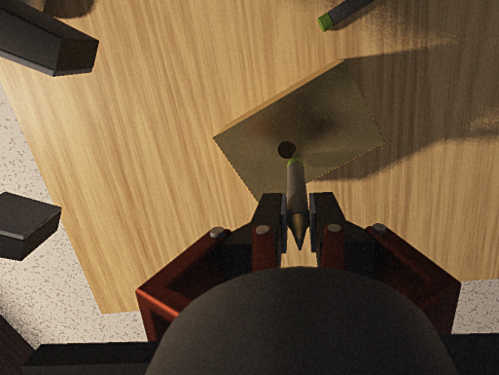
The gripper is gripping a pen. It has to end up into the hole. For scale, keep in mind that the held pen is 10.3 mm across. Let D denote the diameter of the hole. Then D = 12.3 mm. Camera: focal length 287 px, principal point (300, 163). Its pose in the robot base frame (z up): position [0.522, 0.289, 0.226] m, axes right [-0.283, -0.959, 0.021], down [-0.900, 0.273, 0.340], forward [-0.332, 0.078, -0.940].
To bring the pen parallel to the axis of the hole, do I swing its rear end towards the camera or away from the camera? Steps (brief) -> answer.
Leading end at (295, 164)
50 mm back along its center line: (297, 202)
If it were straight, that would be at (296, 199)
The difference has a component of 2.9 px away from the camera
At about 1.85 px/mm, that's 2.9 / 1.85 = 1.6 mm
Its rear end leans asin(1.6 / 50) = 2° that way, so its leading end points towards the camera
=> towards
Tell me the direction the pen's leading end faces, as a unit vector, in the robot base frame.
[0.03, 0.00, -1.00]
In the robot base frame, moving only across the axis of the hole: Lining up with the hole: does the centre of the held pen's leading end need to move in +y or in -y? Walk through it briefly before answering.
Move right ≈ -5.9 mm, along [-0.32, -0.95, 0.00]
Move away from the camera ≈ -7.6 mm, along [-0.95, 0.32, 0.00]
y: -5.9 × -0.95 + -7.6 × 0.32 = 3.2 mm
=> +y
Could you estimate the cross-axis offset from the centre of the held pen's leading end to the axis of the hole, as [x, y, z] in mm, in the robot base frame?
[9.1, 3.1, 0.0]
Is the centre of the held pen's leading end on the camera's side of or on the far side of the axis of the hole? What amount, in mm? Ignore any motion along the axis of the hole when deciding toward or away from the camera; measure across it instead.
far side, 7.6 mm
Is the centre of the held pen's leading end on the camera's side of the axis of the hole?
no
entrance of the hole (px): (287, 150)
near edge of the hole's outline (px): (287, 141)
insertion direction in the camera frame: [-0.02, -0.34, 0.94]
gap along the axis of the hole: 5.8 mm
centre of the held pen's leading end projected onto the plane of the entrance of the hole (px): (295, 161)
